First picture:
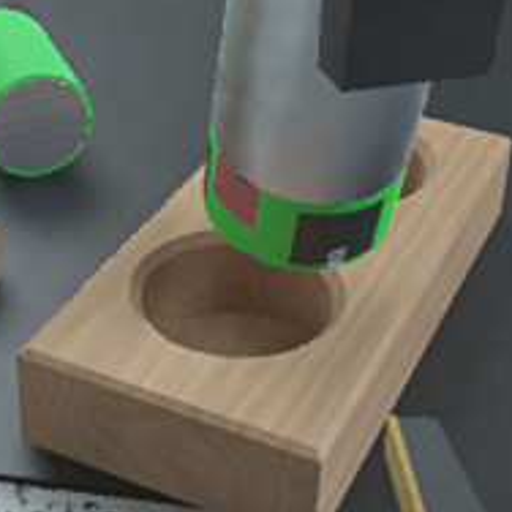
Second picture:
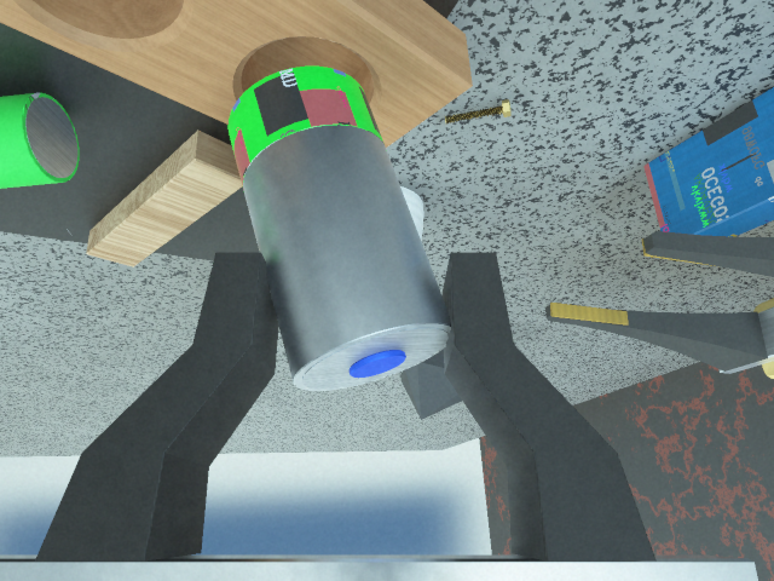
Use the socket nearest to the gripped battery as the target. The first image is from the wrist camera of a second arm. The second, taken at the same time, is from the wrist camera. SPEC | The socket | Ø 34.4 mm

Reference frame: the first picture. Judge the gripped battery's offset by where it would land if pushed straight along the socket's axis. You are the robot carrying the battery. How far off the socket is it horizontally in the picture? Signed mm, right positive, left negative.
+10 mm
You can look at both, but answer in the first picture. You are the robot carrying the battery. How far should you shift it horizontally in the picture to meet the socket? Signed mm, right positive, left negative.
-10 mm
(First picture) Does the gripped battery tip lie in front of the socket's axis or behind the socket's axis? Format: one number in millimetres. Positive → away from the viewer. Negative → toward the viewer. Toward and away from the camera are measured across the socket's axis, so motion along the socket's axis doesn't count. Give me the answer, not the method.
+4
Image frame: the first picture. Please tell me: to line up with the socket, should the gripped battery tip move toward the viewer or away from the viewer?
Toward
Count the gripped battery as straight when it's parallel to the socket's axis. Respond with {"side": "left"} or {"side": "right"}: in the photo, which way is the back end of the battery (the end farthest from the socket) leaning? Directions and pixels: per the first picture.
{"side": "right"}
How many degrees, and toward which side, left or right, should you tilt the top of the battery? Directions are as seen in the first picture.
5.0 degrees, left
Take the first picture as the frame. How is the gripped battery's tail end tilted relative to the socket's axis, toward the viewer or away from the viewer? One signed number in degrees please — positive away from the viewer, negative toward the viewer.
-13.8
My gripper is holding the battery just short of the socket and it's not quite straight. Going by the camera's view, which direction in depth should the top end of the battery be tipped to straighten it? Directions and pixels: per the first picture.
Away from the camera
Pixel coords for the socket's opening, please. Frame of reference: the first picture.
(237, 288)
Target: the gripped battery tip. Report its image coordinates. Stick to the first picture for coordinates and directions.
(297, 199)
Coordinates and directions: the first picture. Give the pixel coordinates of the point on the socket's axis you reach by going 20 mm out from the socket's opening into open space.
(241, 192)
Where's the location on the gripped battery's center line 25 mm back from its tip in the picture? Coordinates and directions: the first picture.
(319, 90)
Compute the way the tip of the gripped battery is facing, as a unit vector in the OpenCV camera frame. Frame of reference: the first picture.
[-0.09, 0.71, 0.70]
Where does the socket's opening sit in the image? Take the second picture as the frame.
(308, 94)
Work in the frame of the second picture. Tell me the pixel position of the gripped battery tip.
(299, 119)
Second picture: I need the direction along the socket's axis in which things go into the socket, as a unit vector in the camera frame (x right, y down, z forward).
[-0.05, -0.92, 0.38]
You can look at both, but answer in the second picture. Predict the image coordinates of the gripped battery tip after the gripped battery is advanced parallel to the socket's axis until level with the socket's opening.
(300, 65)
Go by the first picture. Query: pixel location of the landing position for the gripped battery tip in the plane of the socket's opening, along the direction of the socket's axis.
(291, 277)
